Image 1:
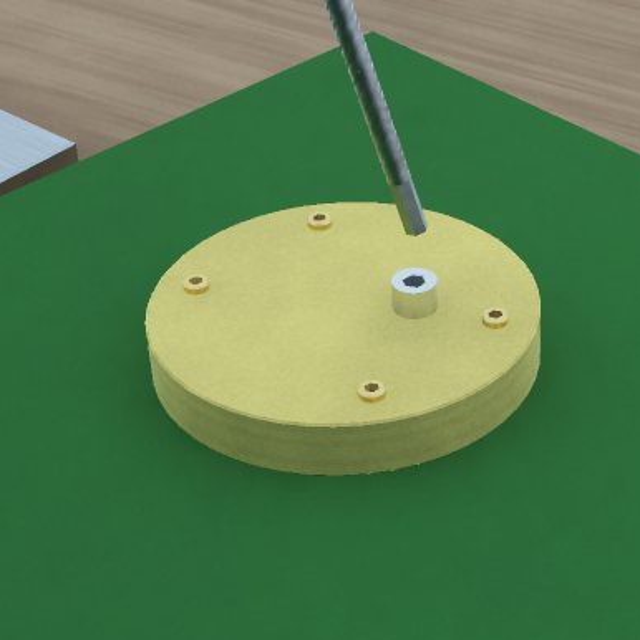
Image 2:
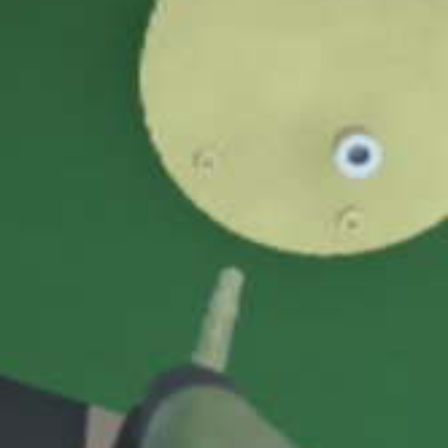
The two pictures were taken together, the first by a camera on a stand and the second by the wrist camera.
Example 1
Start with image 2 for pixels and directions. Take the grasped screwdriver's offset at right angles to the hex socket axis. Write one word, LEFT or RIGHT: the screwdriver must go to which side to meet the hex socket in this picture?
RIGHT

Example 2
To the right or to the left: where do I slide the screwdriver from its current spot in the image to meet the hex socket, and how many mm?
To the right, 25 mm

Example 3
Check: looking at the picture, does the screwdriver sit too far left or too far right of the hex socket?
Too far left

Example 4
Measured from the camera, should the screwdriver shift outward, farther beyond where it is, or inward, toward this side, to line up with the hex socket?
Inward

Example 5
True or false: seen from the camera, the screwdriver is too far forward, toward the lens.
False

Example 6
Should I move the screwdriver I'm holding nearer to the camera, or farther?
I should move it nearer.

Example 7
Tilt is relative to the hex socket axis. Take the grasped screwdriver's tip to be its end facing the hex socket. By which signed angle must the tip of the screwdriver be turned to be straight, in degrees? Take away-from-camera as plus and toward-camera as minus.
-14°

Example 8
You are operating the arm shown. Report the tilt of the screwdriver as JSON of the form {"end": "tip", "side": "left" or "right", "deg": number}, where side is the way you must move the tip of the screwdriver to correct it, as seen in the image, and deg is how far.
{"end": "tip", "side": "left", "deg": 3}

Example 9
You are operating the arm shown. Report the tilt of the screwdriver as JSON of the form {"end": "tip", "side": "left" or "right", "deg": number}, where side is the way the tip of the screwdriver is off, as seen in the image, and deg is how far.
{"end": "tip", "side": "right", "deg": 3}

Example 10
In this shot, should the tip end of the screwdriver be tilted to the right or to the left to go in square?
It should be tilted to the left.
